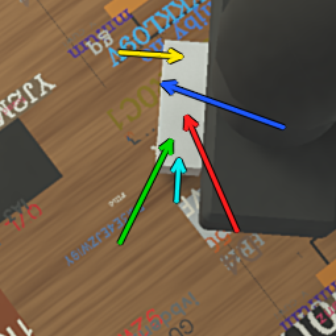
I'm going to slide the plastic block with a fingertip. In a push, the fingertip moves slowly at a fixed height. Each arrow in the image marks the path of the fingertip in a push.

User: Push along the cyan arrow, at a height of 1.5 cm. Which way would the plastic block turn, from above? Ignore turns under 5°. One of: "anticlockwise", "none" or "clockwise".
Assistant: none
